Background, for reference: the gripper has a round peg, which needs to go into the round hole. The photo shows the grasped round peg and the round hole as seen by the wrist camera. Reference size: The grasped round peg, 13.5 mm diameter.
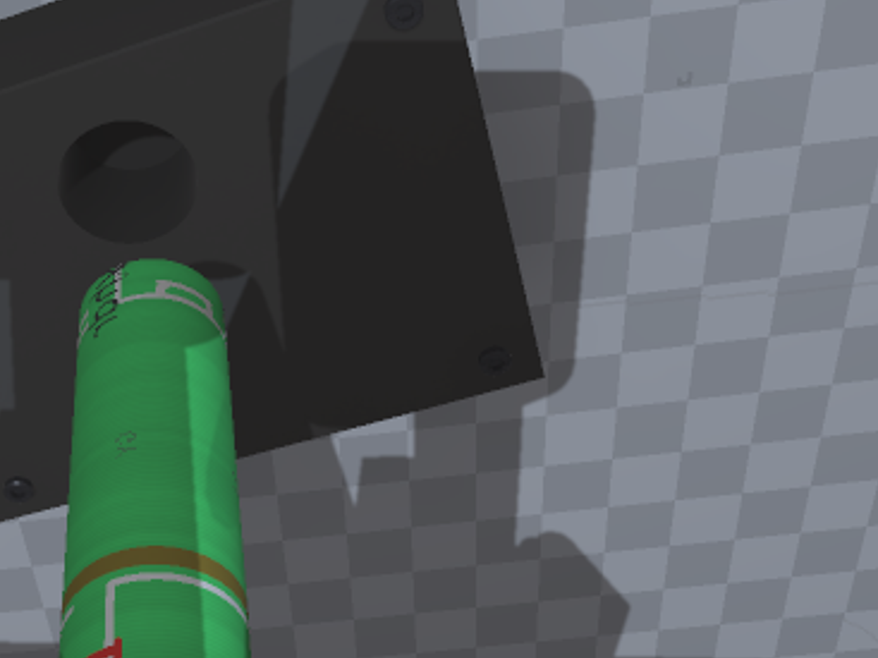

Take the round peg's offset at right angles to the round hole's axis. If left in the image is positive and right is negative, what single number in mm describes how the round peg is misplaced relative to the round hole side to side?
-3 mm
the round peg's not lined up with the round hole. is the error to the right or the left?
to the right
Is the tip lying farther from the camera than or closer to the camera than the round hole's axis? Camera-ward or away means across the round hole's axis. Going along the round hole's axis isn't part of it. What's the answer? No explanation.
closer
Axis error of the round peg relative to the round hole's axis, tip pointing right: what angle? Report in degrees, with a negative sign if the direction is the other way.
-0.4
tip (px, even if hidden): [151, 311]
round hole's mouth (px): [127, 184]
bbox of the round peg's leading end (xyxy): [95, 264, 207, 355]
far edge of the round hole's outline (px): [127, 243]
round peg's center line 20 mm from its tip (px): [153, 450]
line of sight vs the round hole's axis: 30.4°
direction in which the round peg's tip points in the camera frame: [-0.01, -0.62, 0.78]
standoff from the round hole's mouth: 31 mm
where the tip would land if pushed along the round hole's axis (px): [152, 149]
